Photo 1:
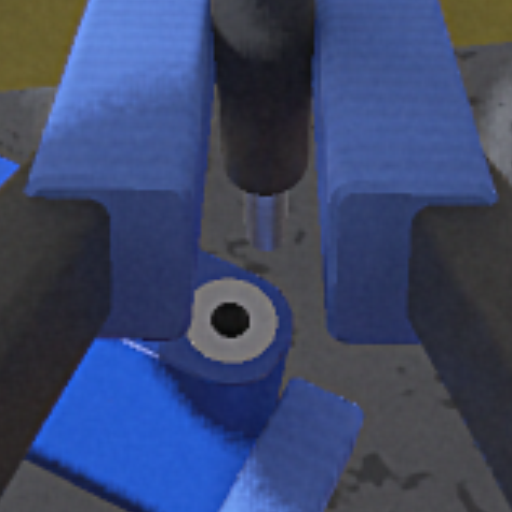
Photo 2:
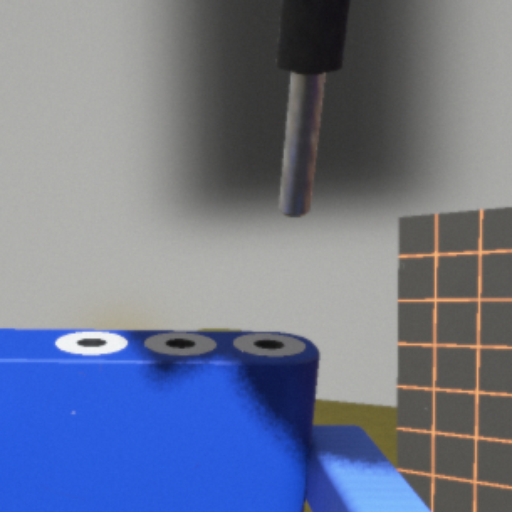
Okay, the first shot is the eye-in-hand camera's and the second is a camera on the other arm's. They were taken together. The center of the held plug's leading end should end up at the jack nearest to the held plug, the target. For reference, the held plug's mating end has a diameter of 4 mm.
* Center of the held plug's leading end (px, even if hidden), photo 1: [266, 234]
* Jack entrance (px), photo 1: [230, 320]
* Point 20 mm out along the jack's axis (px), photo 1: [247, 217]
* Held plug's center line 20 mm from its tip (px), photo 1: [265, 145]
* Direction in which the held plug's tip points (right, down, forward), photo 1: [0.00, 0.52, 0.85]
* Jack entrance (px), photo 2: [269, 344]
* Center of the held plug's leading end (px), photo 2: [293, 213]
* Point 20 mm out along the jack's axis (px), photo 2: [280, 195]
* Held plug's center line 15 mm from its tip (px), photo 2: [306, 92]
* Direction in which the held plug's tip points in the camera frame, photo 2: [0.01, 0.83, 0.55]
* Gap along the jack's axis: 17.6 mm
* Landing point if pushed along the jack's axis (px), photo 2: [283, 343]
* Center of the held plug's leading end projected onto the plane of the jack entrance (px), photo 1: [250, 323]
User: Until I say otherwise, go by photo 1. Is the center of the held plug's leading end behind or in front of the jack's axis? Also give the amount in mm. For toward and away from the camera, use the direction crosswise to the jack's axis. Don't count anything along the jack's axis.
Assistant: 0.0 mm
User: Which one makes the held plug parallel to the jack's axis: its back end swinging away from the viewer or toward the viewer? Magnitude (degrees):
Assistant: 11° away
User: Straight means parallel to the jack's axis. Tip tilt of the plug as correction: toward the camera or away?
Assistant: As correction, the tip should be tilted 11° toward the camera.
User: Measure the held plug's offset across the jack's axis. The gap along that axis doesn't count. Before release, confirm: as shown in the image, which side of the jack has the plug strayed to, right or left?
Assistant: Right
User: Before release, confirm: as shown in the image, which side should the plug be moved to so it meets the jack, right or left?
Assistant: Left
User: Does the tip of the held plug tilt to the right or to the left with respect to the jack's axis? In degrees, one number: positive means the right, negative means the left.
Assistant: 4
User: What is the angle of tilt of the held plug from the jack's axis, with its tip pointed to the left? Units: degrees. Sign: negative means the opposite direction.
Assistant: -4
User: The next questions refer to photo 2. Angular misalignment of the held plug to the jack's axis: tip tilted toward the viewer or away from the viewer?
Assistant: Away
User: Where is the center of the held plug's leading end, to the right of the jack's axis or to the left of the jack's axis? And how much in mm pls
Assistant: 1.9 mm right
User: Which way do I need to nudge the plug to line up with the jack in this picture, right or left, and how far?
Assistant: Left, 1.9 mm
